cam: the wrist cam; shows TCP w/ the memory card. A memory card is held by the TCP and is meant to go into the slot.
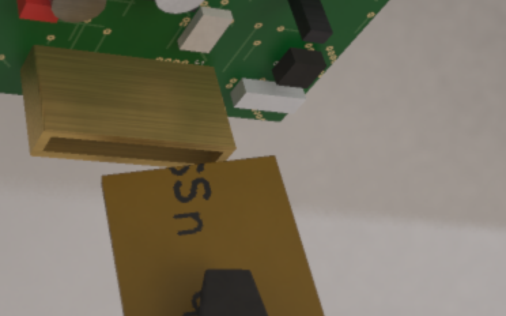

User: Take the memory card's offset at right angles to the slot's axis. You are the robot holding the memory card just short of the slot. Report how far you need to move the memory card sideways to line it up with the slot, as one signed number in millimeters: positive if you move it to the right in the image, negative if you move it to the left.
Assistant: -6 mm
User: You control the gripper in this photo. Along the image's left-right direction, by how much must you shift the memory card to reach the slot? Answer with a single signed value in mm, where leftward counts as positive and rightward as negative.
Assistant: +6 mm
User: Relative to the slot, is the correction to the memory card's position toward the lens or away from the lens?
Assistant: Toward the lens
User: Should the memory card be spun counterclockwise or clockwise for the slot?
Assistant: Clockwise
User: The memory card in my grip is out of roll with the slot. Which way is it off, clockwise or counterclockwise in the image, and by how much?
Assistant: Counterclockwise, by 20.6°.
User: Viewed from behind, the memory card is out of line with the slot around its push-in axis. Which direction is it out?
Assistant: Counterclockwise
